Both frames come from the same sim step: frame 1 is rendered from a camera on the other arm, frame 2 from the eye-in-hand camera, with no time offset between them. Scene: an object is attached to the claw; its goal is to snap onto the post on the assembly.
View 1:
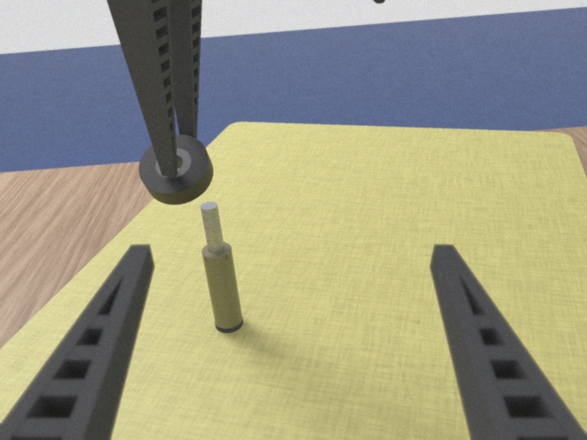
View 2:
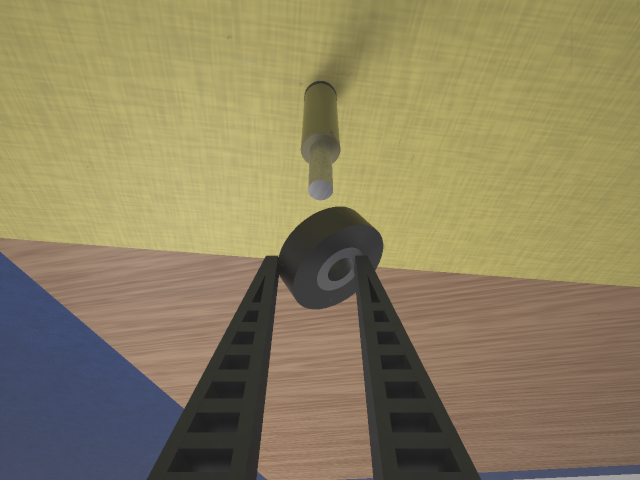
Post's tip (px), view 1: (208, 205)
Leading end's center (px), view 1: (180, 176)
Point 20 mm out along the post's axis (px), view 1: (202, 171)
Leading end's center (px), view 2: (322, 248)
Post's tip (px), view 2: (320, 190)
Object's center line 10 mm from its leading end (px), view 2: (337, 266)
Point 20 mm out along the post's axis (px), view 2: (320, 227)
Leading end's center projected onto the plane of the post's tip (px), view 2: (321, 216)
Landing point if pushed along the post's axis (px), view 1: (186, 205)
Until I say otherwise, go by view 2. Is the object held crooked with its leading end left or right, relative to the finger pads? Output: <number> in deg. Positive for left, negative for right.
31
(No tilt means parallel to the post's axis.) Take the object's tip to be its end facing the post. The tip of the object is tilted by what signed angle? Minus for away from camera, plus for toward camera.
-2°
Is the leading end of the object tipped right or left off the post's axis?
Left
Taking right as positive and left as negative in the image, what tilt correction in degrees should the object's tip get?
31°
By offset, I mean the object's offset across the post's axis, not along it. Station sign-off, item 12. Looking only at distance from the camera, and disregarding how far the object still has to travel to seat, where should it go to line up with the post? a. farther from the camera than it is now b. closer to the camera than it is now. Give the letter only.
b
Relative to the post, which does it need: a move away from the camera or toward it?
toward
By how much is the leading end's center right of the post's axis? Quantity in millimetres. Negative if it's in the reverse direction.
0.4
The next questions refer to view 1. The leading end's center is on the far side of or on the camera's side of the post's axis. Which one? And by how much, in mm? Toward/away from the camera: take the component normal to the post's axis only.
4.4 mm to the far side
